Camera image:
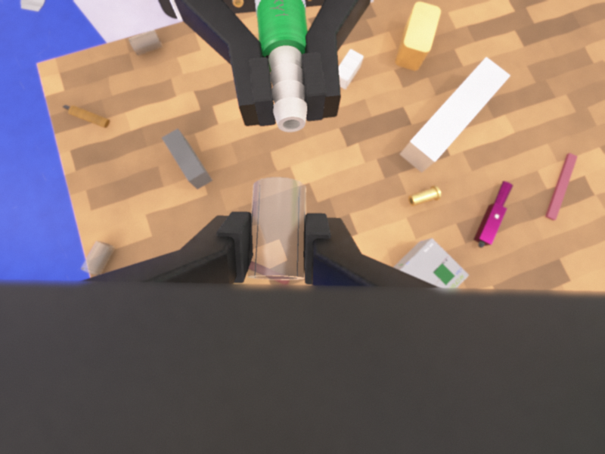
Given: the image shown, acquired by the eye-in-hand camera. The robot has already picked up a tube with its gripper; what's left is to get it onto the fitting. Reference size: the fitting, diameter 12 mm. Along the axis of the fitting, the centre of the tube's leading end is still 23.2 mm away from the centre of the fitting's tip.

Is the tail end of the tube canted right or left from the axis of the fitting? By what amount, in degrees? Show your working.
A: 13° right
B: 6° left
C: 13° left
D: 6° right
Leading end at x=279, y=187
20 mm back along its center line: x=277, y=251
If it were straight, that would be at x=284, y=251
The difference has a component of 7.5 px left
At about 3.42 px/mm, that's 7.5 / 3.42 = 2.2 mm
Its tail end leans asin(2.2 / 20) = 6° that way, so its leading end points right
=> B

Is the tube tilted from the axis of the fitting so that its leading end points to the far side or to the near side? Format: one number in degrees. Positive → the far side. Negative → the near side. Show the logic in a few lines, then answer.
Leading end at x=279, y=187
20 mm back along its center line: x=277, y=251
If it were straight, that would be at x=284, y=251
The difference has a component of 0.2 px to the near side
At about 0.52 px/mm, that's 0.2 / 0.52 = 0.4 mm
Its tail end leans asin(0.4 / 20) = 1° that way, so its leading end points to the far side
=> 1

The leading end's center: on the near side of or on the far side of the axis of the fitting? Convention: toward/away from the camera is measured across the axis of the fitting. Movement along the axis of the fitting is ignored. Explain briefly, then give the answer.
Leading end at x=279, y=187, fitting at x=291, y=124
Gap along the axis ≈ 23.2 mm
Pushed straight on, it lands at x=274, y=119
Its miss has a component of 6.0 px to the near side
Scale that way ≈ 1.69 px/mm
Offset = 6.0 / 1.69 = 3.6 mm
=> Near side

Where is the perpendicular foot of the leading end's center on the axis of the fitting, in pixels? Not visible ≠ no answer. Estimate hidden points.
x=297, y=189

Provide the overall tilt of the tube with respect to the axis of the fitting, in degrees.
6°
